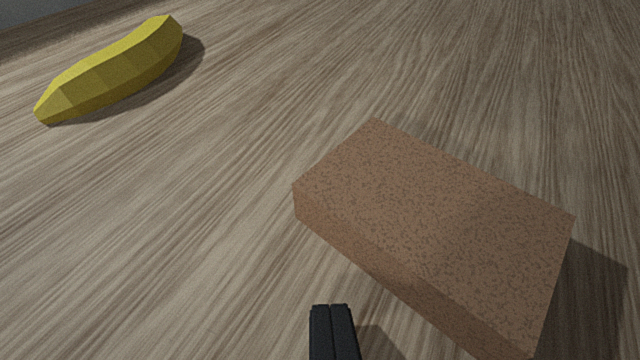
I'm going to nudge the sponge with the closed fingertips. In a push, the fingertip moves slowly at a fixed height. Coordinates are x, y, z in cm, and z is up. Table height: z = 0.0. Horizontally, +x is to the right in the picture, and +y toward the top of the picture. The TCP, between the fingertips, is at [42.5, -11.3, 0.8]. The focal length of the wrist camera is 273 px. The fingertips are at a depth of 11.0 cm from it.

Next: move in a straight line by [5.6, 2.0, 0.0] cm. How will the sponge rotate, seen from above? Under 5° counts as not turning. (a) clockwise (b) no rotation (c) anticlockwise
c
